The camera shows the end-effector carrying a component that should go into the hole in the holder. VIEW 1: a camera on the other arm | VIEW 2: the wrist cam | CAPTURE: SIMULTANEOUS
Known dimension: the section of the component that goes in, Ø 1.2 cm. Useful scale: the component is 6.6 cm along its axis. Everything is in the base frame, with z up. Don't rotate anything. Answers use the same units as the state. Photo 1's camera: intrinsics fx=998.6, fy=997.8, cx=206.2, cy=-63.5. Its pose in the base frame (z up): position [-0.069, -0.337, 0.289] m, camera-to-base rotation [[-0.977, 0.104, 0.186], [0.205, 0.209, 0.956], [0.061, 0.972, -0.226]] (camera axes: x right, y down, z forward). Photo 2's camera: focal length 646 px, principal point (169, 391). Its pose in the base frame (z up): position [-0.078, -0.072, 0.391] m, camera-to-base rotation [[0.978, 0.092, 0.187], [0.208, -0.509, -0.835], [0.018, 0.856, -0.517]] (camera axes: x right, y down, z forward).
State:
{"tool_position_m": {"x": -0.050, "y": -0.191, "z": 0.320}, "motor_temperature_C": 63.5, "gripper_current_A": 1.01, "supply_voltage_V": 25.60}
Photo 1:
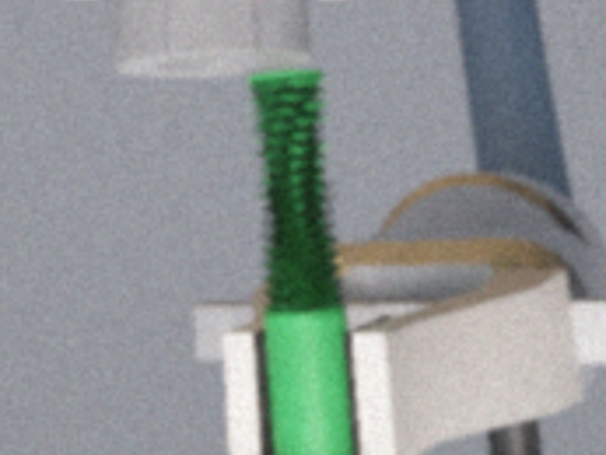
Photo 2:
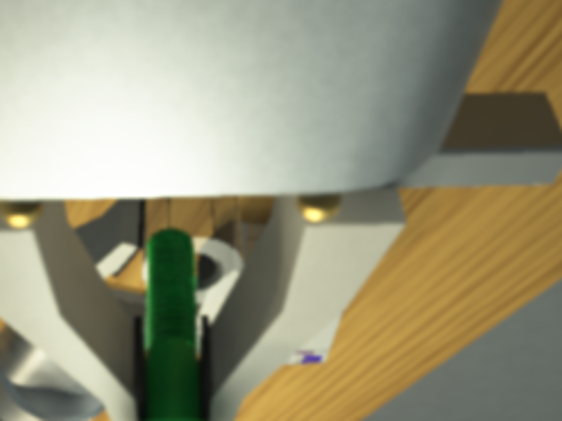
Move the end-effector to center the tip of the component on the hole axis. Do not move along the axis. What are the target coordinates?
{"x": -0.041, "y": -0.202, "z": 0.320}

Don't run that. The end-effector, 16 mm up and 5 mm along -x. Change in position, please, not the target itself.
{"x": -0.005, "y": 0.000, "z": 0.016}

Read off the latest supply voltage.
25.60 V
